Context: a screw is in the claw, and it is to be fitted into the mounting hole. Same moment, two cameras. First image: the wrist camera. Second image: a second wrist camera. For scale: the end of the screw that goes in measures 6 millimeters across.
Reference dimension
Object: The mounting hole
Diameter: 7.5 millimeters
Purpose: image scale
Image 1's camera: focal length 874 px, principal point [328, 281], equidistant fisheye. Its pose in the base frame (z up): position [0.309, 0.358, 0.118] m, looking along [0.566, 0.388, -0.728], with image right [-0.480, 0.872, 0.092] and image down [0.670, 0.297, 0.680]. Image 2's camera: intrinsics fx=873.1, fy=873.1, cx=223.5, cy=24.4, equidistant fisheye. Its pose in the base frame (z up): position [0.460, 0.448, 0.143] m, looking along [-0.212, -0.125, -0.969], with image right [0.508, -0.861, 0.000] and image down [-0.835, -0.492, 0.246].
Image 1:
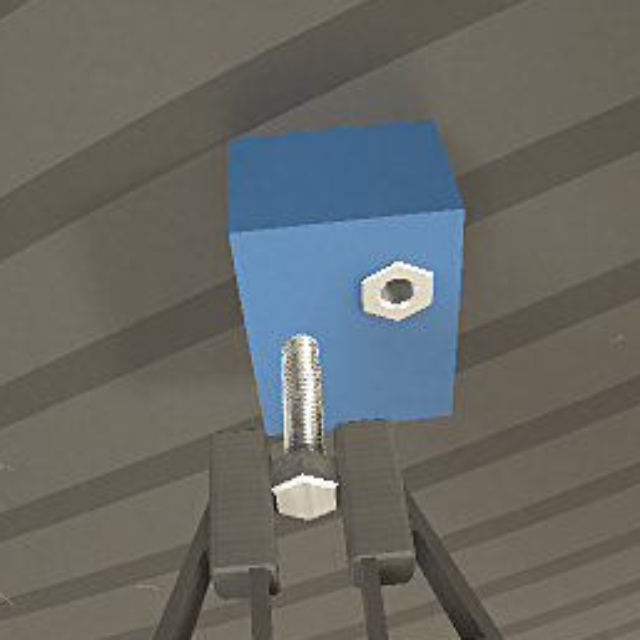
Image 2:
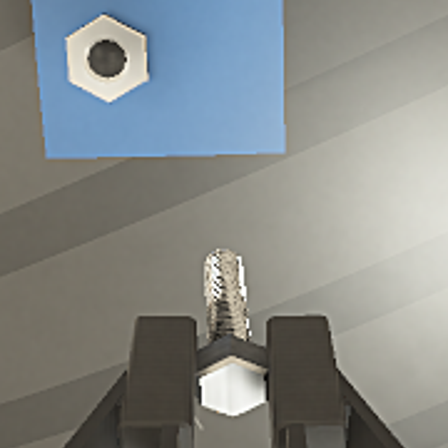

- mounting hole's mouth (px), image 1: [398, 293]
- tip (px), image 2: [223, 264]
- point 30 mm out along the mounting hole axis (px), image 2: [81, 115]
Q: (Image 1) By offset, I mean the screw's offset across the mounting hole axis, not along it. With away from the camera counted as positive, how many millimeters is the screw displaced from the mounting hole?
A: -25.8 mm
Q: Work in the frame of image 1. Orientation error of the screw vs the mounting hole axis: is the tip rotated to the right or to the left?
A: right
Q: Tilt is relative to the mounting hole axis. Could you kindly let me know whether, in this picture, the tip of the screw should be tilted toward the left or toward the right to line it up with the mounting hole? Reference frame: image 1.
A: The tip should be tilted toward the left.
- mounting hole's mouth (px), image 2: [106, 60]
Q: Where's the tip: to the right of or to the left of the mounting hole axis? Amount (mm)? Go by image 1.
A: 19.4 mm left
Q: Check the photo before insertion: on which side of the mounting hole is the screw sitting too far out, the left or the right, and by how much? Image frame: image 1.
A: The left, 19.4 mm
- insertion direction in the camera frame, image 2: [0.00, -0.25, 0.97]
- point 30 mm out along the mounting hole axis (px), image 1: [421, 403]
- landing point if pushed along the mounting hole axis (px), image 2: [223, 176]
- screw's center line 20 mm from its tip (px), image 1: [303, 441]
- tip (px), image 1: [300, 346]
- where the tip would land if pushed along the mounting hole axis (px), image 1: [288, 215]
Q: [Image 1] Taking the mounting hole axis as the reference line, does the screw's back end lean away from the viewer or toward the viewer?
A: toward
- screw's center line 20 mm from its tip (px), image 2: [229, 340]
